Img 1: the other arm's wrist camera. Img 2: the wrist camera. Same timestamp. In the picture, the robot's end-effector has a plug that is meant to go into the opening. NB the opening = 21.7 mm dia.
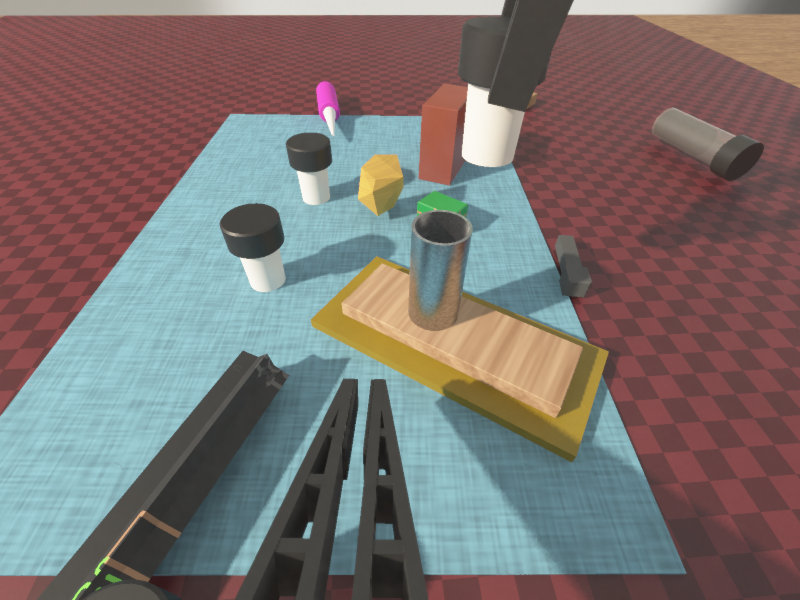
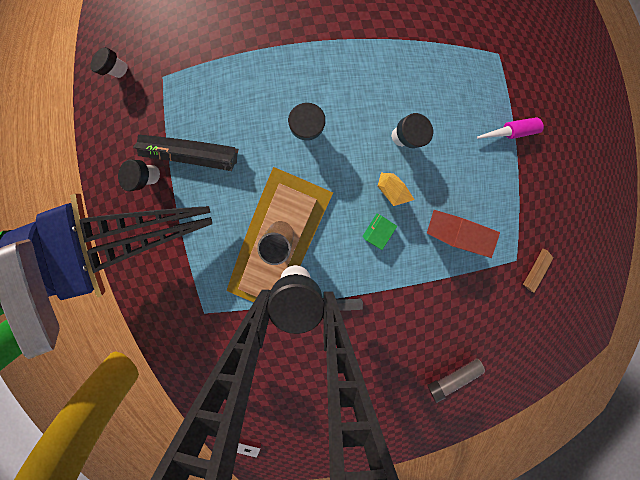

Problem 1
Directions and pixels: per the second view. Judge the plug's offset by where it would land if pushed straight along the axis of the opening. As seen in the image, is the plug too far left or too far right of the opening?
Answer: Too far right
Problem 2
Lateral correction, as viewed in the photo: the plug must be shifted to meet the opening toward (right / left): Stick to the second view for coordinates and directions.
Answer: Left
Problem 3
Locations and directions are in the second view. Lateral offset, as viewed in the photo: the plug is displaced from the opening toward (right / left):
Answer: Right
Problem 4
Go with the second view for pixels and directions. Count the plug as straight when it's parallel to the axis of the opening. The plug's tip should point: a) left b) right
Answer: b
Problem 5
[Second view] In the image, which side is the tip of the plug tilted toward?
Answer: Left
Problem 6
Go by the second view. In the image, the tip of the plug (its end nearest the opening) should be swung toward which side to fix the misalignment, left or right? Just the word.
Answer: right
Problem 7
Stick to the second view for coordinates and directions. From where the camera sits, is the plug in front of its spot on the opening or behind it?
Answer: behind
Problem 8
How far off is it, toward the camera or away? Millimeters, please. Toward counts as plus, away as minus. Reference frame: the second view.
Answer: -9.4 mm
